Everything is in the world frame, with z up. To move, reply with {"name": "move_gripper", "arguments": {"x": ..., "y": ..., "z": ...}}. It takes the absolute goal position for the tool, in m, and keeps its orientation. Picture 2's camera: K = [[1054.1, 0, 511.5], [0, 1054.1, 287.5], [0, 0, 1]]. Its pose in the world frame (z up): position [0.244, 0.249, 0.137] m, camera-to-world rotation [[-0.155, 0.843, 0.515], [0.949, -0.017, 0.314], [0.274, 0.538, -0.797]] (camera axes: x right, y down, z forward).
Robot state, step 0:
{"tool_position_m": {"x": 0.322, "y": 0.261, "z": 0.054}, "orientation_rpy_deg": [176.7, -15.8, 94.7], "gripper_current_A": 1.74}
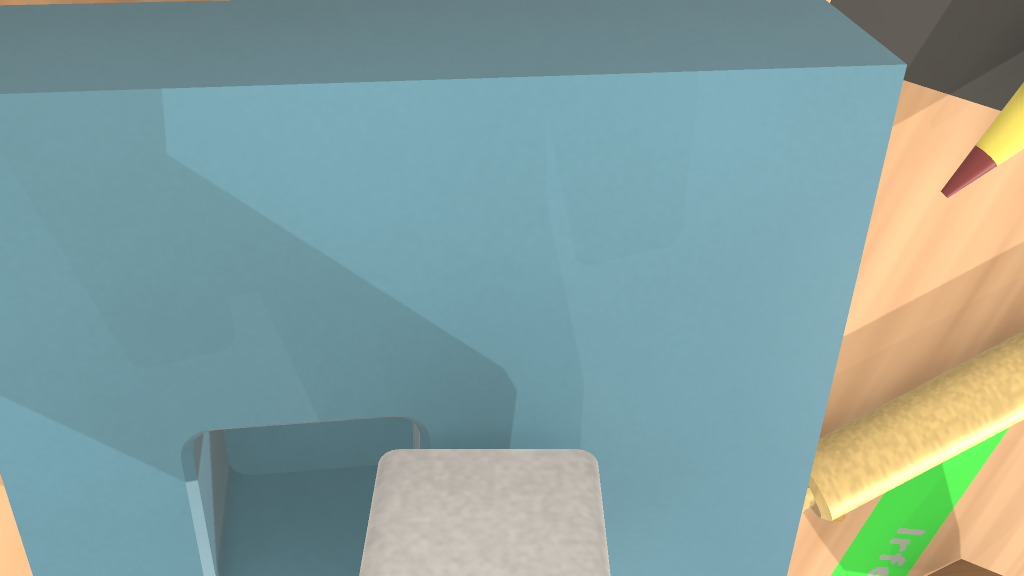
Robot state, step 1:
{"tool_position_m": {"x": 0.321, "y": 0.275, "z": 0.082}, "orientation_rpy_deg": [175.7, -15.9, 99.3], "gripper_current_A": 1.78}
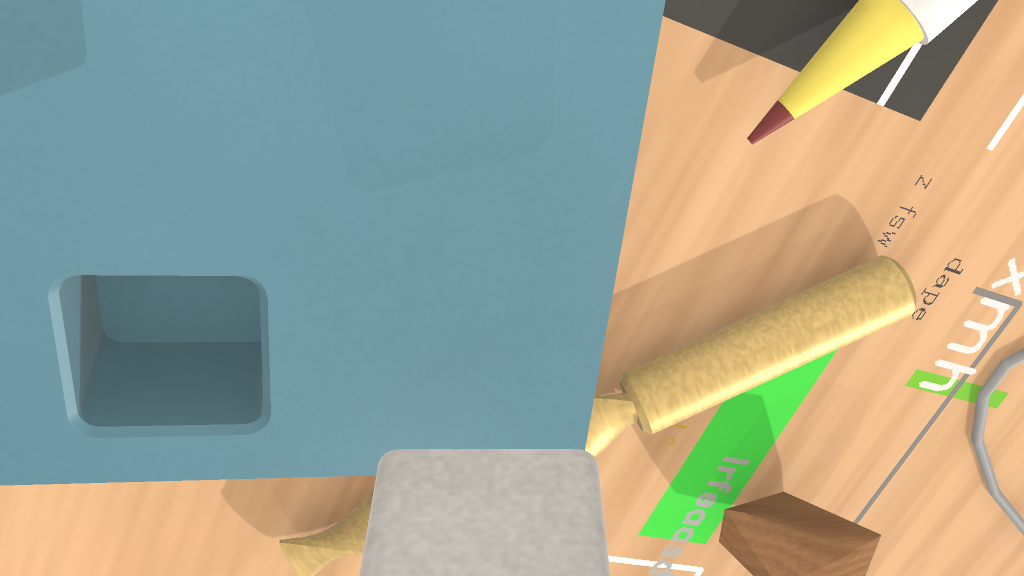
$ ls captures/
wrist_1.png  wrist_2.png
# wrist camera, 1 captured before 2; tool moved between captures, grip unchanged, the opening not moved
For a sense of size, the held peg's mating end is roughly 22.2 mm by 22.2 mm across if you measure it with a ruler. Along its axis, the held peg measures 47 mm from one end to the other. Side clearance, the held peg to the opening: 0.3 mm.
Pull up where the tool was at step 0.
{"x": 0.322, "y": 0.261, "z": 0.054}
